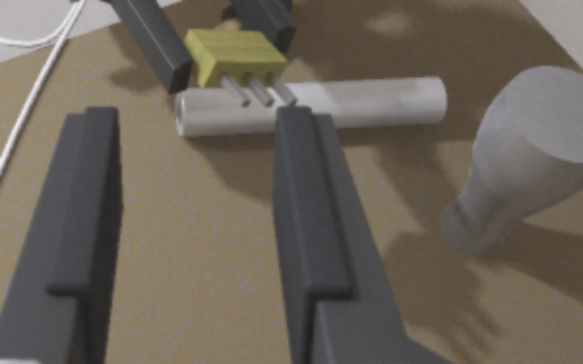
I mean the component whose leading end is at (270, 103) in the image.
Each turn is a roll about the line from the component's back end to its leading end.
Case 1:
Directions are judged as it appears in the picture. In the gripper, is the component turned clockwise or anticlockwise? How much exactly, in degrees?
Clockwise, 24°

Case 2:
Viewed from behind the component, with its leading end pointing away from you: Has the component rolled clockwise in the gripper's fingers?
No

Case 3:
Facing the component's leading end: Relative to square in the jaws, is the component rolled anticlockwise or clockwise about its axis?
Clockwise

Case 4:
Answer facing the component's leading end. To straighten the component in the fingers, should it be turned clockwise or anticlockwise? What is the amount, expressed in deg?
Anticlockwise, 24°
